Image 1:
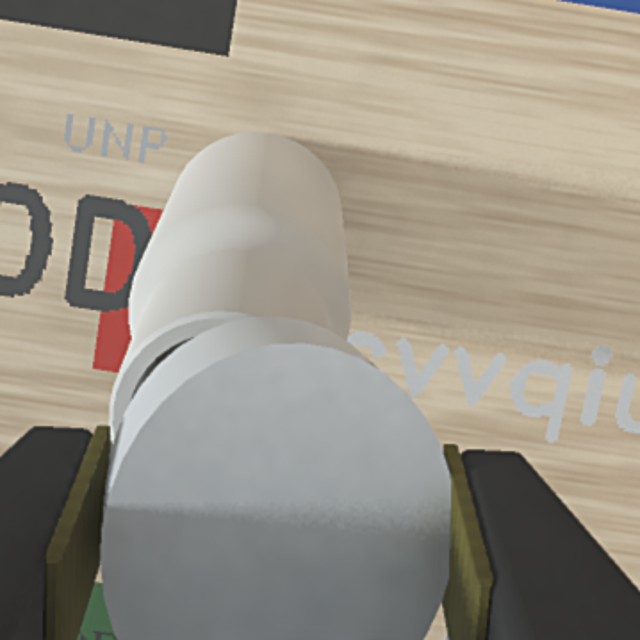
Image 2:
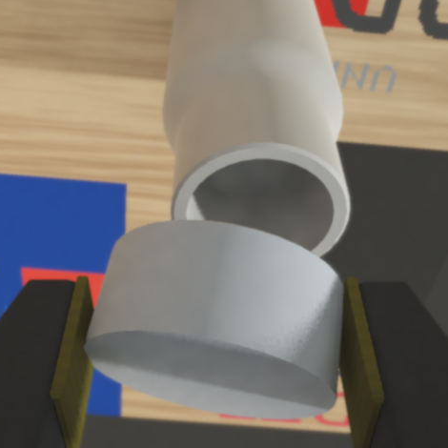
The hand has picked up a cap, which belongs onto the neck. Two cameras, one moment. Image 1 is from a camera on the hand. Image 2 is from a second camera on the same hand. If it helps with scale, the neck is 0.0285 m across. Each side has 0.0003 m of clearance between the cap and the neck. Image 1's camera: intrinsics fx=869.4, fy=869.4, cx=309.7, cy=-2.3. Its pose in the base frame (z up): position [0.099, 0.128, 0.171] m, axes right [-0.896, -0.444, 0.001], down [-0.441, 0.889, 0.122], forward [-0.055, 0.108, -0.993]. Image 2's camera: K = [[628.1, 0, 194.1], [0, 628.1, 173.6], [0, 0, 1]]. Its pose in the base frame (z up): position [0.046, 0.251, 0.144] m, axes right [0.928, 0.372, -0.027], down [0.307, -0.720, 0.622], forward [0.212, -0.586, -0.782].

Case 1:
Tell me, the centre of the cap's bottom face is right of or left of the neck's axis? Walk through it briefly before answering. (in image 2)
Leading end at (225, 278), neck at (259, 217)
Gap along the axis ≈ 11.7 mm
Pushed straight on, it lands at (224, 223)
Its miss has a component of 35.3 px left
Scale that way ≈ 6.26 px/mm
Offset = 35.3 / 6.26 = 5.6 mm
Answer: Left

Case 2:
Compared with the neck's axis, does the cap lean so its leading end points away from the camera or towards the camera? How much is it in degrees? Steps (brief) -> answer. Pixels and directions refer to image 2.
If it were straight, the cap would be seen about 48° from end-on
It's seen about 66° from end-on
Its tail end leans 66 - 48 = 18° away from the camera, so its leading end points towards the camera
Answer: Towards, 18°

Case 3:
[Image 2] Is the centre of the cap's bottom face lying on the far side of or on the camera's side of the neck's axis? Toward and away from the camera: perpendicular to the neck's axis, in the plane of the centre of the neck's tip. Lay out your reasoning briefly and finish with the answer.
Image 2: leading end at (225, 278), neck at (259, 217)
Image 1: leading end at (262, 476), neck at (222, 421)
Let g be the gap along the axis, d the offset away from image 2's camera, and s the offset to the right in image 2
s ≈ -5.6 mm
In image 2 it looks 8.6 mm out along the axis: 0.68 g + 0.74 d + 0.03 s = 8.6
In image 1 it looks 4.7 mm out along the axis: 0.55 g - 0.82 d + 0.14 s = 4.7
Solving: g = 11.7 mm, d = 1.1 mm
Answer: Far side
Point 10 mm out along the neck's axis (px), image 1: (213, 475)
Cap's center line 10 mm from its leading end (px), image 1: (276, 512)
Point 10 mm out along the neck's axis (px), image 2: (263, 263)
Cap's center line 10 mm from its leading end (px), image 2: (213, 344)
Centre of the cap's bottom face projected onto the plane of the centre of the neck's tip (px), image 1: (267, 413)

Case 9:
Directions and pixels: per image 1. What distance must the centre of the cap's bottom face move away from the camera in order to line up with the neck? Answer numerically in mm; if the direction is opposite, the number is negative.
+1.8

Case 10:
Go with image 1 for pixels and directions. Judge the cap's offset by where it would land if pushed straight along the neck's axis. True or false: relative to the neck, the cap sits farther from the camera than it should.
False

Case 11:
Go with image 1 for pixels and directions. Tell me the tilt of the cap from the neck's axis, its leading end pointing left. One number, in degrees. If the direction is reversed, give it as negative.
+9
